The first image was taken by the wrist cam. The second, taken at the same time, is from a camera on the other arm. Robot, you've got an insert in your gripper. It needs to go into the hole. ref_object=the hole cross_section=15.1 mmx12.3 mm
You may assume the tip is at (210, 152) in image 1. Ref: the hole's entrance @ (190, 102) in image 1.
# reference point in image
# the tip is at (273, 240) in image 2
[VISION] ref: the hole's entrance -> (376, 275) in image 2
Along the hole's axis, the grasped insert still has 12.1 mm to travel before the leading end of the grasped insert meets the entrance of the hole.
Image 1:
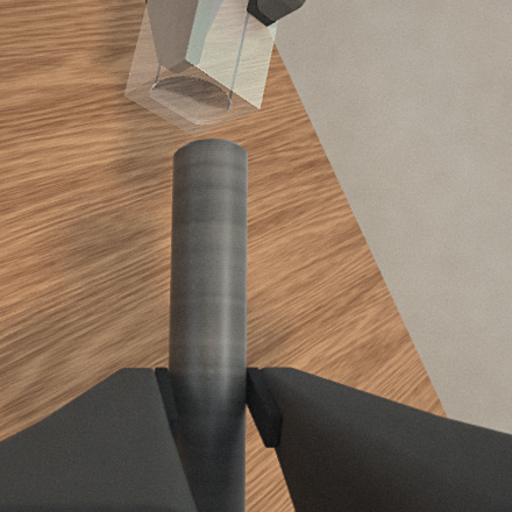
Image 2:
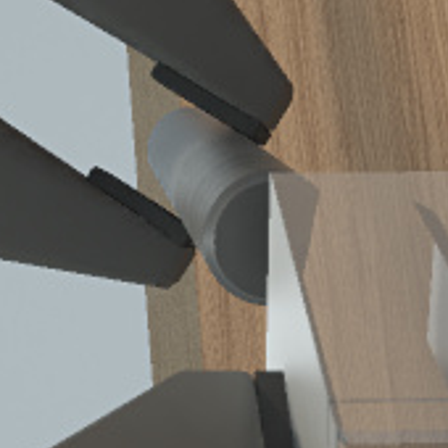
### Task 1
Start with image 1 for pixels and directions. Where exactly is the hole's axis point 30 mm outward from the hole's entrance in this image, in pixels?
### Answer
(156, 248)
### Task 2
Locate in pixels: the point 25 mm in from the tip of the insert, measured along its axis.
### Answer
(208, 288)
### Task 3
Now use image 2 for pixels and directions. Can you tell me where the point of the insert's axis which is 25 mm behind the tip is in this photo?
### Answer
(237, 202)
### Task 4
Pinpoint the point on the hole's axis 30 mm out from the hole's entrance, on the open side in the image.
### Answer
(334, 171)
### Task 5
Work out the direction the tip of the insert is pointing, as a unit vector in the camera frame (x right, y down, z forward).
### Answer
[0.10, 0.21, -0.97]
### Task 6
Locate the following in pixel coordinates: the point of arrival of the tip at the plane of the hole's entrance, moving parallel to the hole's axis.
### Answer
(284, 289)
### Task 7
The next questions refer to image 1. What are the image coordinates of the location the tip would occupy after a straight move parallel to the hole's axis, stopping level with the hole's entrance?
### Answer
(223, 91)
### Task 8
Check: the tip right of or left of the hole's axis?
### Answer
Right
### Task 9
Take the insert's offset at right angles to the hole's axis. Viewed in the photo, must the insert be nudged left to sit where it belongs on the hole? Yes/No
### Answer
Yes
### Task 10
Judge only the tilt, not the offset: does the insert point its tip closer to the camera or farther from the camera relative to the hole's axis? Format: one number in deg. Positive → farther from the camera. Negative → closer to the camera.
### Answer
-2.4
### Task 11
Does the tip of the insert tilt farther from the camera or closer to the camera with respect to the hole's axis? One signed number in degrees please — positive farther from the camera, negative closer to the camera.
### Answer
-2.4
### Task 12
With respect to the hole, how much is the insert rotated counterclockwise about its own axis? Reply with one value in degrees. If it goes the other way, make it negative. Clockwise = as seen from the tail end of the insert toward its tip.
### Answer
+10.7
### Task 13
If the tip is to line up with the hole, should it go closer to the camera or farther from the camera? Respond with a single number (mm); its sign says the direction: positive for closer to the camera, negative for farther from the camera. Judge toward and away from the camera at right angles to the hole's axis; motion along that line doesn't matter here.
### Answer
-6
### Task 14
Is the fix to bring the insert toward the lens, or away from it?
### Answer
Away from the lens, 6 mm.
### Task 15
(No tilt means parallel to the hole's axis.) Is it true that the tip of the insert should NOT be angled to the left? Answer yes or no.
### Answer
yes
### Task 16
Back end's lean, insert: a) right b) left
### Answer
a
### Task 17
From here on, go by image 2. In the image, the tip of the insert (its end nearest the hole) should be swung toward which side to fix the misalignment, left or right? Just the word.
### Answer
left
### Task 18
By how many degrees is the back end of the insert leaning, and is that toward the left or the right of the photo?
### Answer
7.5°, toward the left.
